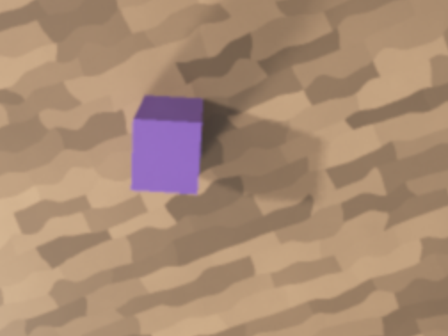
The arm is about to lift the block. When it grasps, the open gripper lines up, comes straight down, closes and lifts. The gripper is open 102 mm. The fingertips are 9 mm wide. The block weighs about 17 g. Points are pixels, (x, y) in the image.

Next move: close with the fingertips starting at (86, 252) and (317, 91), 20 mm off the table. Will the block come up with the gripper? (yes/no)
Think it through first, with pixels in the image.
Way in: clear.
The fingers overlap it by 13 mm from their tips.
They meet a corner or a slope.
That's too steep for friction to hold.
Answer: no
